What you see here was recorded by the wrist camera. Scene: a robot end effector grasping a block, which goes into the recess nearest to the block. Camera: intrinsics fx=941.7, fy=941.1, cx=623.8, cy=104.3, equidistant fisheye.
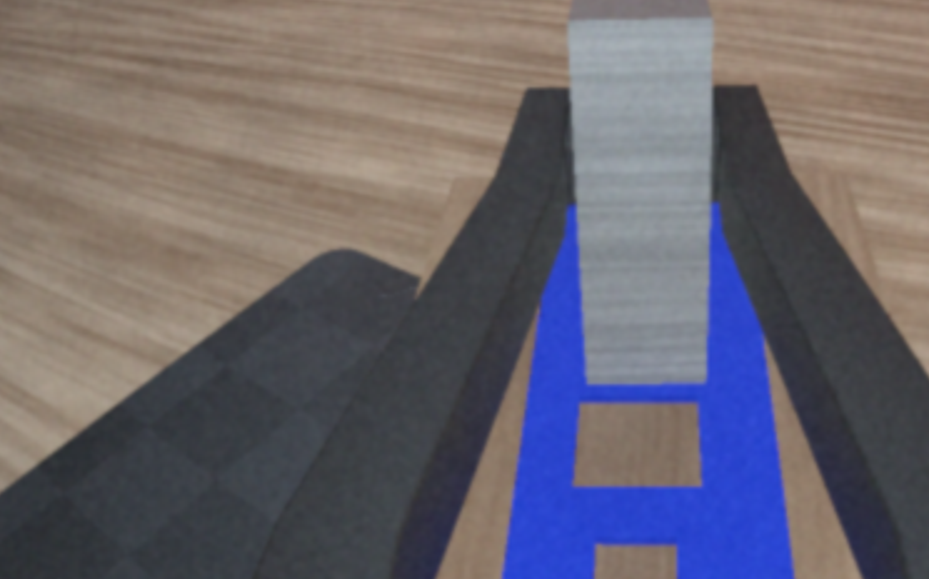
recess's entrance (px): [637, 439]
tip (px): [645, 348]
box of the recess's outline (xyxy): [571, 395, 702, 486]
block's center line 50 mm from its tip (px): [640, 53]
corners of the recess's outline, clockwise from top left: [579, 395], [697, 395], [702, 486], [571, 486]
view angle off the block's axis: 53°
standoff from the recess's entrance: 28.5 mm
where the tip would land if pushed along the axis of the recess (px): [647, 461]
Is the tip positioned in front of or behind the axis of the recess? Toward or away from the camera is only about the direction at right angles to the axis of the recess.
in front
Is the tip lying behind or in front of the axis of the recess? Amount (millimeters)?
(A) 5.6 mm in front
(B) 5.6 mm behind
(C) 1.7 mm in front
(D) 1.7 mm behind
A
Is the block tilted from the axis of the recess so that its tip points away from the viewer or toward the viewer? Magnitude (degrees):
toward, 6°
